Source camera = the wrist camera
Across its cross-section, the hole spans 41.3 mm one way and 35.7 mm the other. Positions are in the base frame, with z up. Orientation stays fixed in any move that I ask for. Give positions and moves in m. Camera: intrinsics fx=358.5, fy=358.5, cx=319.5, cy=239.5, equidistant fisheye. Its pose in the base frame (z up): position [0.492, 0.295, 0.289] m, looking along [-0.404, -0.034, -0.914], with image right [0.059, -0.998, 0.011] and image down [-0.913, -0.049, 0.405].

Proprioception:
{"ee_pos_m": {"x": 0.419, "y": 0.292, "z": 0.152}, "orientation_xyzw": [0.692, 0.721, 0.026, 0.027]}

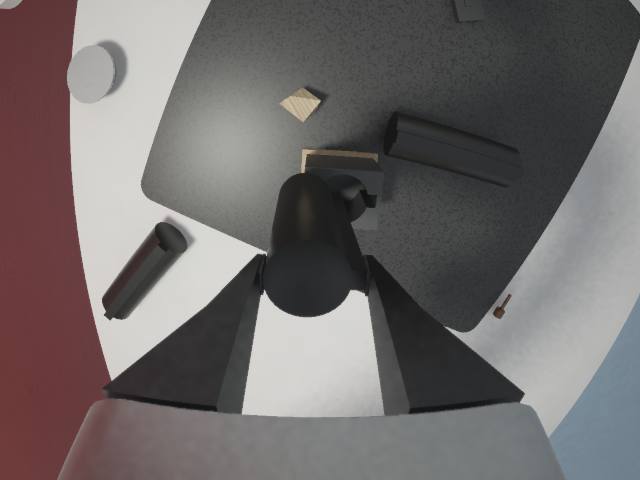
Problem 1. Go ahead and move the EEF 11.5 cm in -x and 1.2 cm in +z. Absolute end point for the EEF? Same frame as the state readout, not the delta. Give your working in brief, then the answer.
Now at {"x": 0.419, "y": 0.292, "z": 0.152}
Move by {"x": -0.115, "y": 0.000, "z": 0.012}
x: 0.419 - 0.115 = 0.304
y: 0.292 + 0.000 = 0.292
z: 0.152 + 0.012 = 0.164
Final answer: {"x": 0.304, "y": 0.292, "z": 0.164}

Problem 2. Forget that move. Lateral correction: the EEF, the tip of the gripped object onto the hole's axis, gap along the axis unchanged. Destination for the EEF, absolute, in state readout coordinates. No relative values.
{"x": 0.418, "y": 0.266, "z": 0.152}
